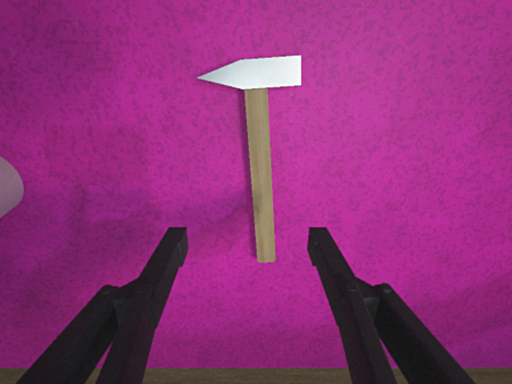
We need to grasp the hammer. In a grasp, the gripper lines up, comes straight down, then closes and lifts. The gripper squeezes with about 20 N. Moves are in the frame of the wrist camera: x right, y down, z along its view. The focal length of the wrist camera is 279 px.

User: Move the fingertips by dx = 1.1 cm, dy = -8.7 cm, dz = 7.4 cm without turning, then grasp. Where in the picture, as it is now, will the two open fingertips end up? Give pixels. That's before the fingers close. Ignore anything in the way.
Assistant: (220, 127) and (304, 128)

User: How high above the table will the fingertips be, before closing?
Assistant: 0.5 cm

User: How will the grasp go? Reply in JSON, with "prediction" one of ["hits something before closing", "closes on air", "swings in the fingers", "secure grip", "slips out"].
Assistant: {"prediction": "secure grip"}
